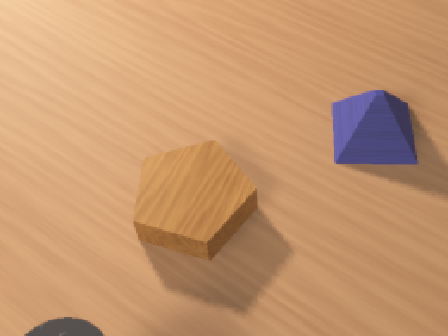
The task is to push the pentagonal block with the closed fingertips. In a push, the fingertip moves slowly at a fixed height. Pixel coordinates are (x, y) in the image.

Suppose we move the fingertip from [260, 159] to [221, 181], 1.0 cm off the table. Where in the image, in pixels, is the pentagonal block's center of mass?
[193, 197]

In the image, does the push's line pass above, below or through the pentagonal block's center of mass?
Through it

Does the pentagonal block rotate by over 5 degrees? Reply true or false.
false
